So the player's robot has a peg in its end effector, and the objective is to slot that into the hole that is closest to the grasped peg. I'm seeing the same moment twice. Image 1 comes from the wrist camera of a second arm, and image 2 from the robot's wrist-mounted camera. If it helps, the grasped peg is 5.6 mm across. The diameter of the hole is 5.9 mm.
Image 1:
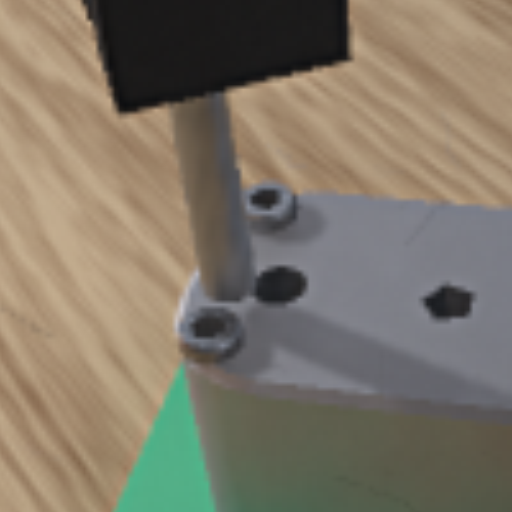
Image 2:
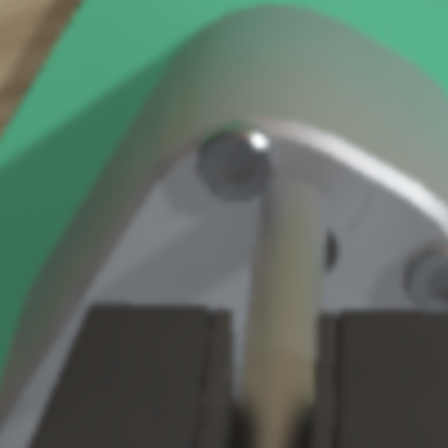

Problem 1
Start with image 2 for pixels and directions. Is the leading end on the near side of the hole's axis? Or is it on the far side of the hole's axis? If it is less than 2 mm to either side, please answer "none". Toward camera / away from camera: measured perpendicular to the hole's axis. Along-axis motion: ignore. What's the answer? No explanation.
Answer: near side
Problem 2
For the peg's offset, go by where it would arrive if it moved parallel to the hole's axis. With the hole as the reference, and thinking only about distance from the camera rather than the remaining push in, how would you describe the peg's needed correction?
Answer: Further from the camera
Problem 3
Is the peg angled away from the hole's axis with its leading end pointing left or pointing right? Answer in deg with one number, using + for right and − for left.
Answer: 0.0
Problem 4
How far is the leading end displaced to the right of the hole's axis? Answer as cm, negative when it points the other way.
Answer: -0.12
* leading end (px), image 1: [230, 289]
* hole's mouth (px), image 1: [278, 285]
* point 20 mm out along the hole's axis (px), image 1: [254, 127]
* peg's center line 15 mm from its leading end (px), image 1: [209, 171]
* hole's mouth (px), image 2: [303, 250]
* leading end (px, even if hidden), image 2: [293, 206]
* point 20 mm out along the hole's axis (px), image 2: [295, 371]
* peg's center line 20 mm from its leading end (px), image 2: [283, 325]
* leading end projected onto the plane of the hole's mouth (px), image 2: [294, 196]
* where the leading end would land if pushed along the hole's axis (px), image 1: [233, 303]
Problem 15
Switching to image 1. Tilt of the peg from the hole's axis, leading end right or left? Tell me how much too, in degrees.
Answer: 0.0°
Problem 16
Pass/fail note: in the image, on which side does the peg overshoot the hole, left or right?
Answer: Left
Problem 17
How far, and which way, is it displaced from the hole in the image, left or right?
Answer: 4.9 mm left
